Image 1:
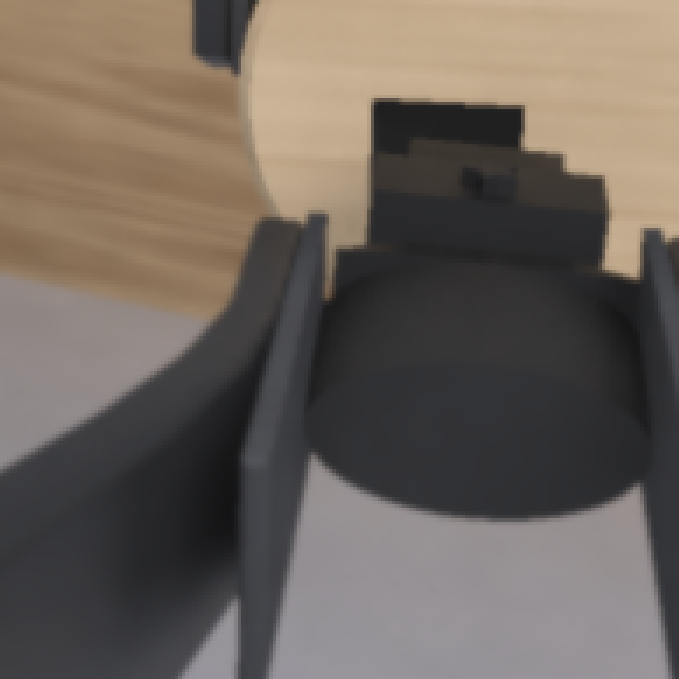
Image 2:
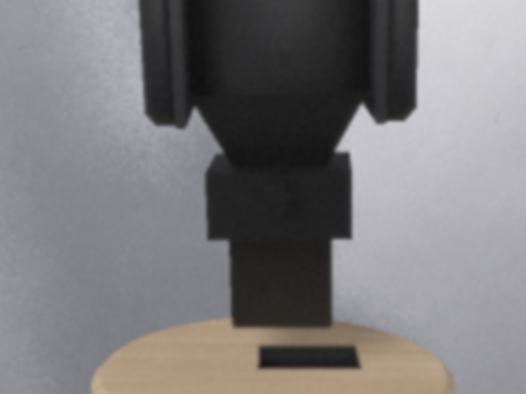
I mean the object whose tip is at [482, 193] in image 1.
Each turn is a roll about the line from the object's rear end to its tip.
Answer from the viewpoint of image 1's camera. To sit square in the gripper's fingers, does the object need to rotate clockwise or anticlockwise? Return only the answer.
Anticlockwise
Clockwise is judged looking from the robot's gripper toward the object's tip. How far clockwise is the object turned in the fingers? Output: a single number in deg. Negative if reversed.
3
